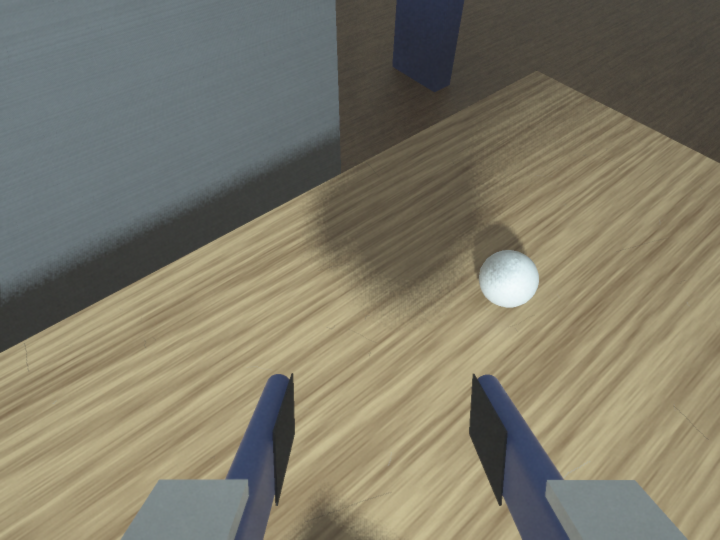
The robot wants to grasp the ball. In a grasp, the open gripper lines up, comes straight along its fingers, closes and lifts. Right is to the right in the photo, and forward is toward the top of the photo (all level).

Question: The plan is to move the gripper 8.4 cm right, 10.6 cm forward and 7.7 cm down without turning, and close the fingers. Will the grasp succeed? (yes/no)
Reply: yes

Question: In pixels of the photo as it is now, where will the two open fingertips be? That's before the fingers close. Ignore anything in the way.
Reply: (463, 282) and (559, 283)

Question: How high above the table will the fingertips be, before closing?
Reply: 1.9 cm

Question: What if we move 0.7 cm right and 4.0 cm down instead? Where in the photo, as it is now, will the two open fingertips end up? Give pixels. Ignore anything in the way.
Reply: (322, 441) and (468, 442)

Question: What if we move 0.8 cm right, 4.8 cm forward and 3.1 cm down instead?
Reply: (328, 326) and (458, 326)
